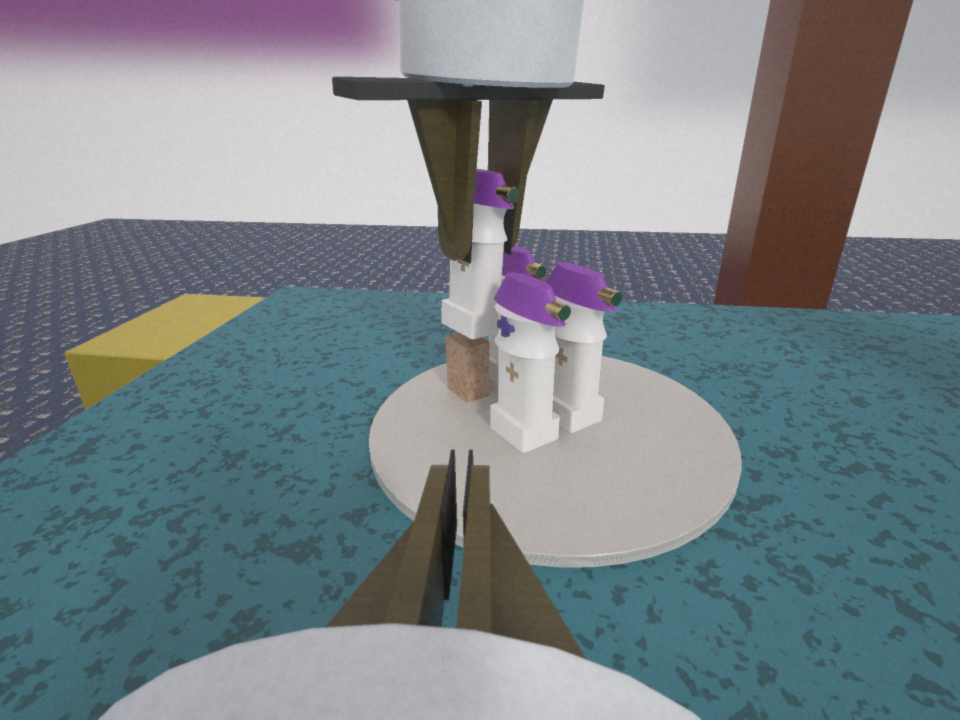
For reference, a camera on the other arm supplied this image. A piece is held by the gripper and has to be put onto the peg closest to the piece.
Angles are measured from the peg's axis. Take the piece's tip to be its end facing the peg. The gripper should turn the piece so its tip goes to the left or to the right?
So the tip goes to the right.

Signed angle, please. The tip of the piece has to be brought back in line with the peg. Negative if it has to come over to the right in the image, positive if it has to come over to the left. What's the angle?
-3°

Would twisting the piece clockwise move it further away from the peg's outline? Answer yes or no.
No

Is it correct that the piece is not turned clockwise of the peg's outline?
Yes

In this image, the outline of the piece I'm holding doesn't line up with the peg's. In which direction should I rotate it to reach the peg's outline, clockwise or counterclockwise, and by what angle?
Clockwise, 5°.

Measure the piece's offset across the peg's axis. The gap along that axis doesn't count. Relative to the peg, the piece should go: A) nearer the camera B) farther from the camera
B

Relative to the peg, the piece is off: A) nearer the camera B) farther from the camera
A

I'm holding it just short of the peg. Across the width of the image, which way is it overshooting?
To the right.

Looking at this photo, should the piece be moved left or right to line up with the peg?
It should be moved left.
